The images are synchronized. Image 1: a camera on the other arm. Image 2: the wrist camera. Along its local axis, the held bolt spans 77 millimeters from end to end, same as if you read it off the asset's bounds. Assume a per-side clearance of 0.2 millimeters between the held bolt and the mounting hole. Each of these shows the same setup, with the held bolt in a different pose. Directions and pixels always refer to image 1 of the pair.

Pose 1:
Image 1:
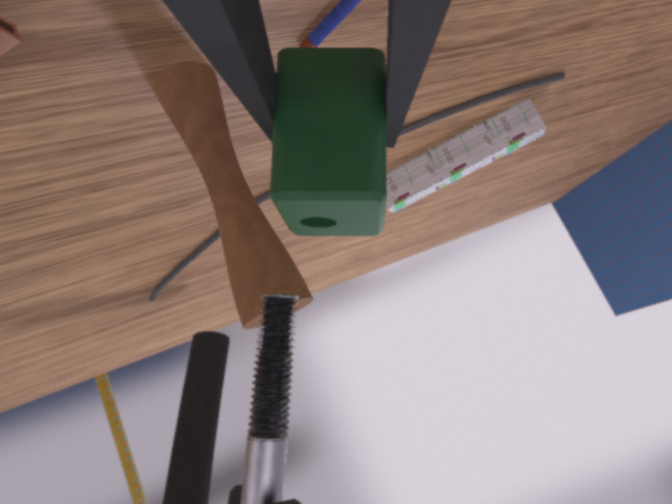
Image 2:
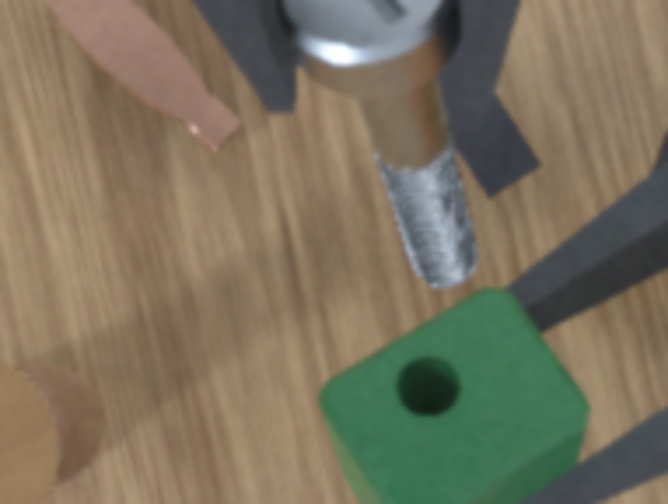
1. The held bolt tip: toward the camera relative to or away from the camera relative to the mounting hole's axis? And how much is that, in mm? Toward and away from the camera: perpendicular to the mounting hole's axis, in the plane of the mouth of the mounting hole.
9.5 mm toward

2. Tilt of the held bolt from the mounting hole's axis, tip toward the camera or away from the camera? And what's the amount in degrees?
5 degrees toward

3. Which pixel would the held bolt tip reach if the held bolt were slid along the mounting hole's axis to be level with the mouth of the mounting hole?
[283, 212]

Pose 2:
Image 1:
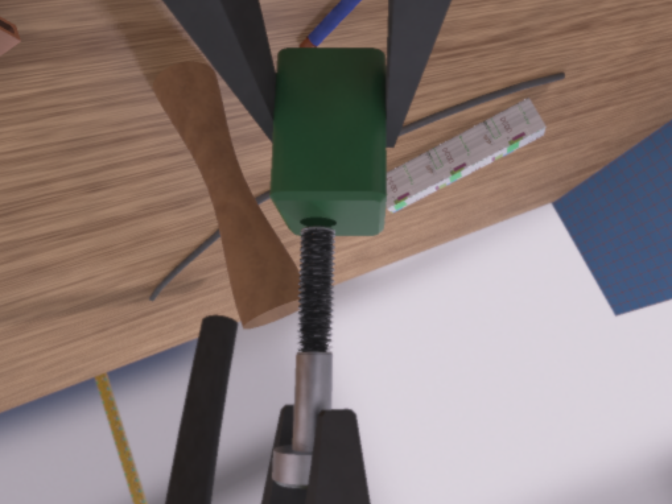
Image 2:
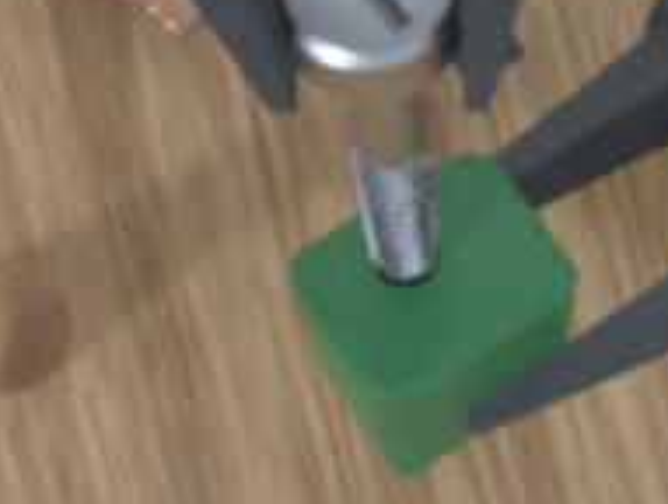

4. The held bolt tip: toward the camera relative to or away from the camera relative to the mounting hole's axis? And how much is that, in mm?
0.0 mm

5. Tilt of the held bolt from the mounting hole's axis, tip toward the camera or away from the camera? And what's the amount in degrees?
0 degrees

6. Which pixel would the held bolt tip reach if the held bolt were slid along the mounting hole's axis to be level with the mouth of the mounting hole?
[318, 222]
